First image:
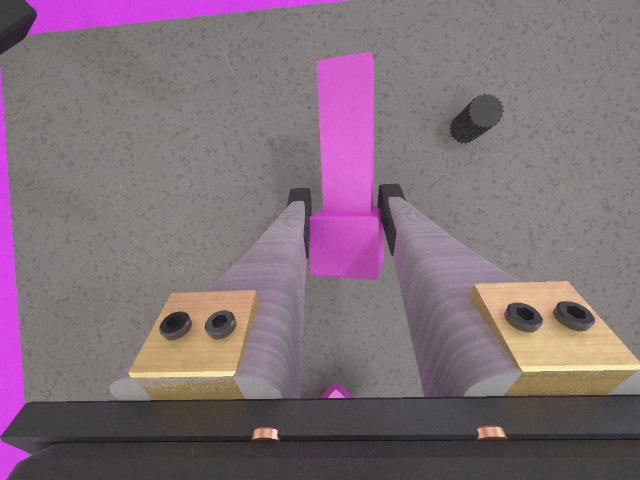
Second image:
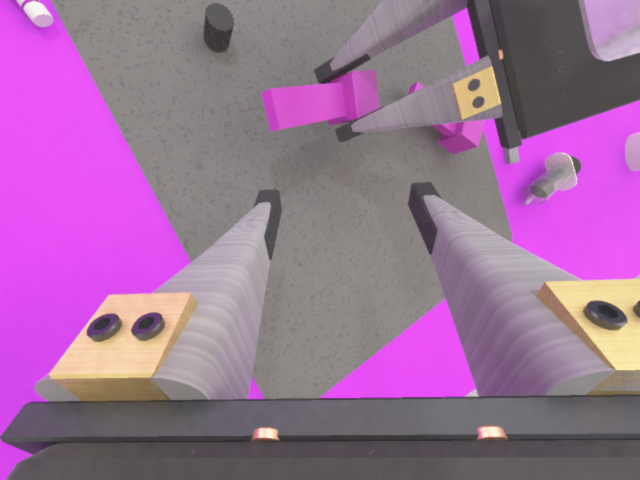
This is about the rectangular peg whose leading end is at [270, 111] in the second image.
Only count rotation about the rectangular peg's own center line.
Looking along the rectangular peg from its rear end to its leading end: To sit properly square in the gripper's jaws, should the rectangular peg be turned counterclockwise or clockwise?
Clockwise
